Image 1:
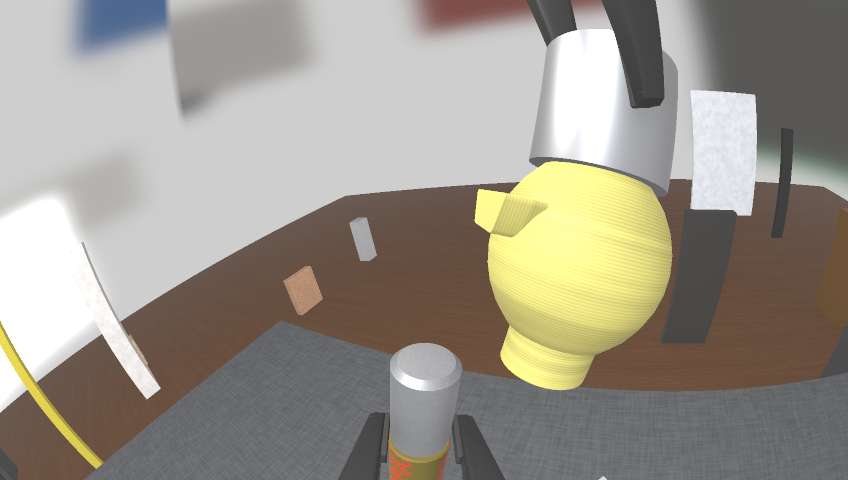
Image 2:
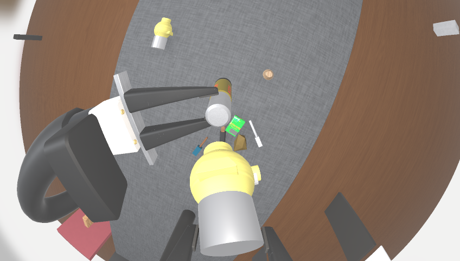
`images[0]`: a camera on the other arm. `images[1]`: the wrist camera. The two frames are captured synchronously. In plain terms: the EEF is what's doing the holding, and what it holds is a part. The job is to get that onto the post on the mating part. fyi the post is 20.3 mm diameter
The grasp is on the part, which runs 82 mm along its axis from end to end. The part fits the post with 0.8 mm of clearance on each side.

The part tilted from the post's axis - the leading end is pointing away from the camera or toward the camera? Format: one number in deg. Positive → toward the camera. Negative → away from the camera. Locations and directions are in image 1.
10
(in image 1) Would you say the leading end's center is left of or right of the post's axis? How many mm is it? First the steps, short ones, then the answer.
Leading end at [542, 364], post at [426, 360]
Gap along the axis ≈ 2.5 mm
Pushed straight on, it lands at [540, 371]
Its miss has a component of 114.7 px right
Scale that way ≈ 3.6 px/mm
Offset = 114.7 / 3.6 = 31.9 mm
Answer: right, 31.9 mm
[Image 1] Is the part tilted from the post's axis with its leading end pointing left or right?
left
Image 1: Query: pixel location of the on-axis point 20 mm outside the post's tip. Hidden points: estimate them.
[431, 298]
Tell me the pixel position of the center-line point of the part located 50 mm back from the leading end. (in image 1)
[597, 182]
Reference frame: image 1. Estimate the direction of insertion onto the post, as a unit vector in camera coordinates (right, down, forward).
[-0.06, 0.95, 0.31]
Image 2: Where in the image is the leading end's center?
[218, 152]
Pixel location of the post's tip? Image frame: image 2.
[217, 117]
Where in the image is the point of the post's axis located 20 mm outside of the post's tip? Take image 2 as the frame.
[215, 129]
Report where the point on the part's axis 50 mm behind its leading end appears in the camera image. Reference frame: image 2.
[225, 203]
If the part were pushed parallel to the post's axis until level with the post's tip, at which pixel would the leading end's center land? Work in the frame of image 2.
[218, 150]
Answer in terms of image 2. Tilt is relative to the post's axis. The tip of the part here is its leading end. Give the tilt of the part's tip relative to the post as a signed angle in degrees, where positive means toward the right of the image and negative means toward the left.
-10°
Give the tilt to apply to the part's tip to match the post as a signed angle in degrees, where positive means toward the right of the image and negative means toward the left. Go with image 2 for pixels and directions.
+10°
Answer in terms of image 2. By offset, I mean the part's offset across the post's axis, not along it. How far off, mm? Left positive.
-4.0 mm
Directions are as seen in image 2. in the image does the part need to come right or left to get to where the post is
left
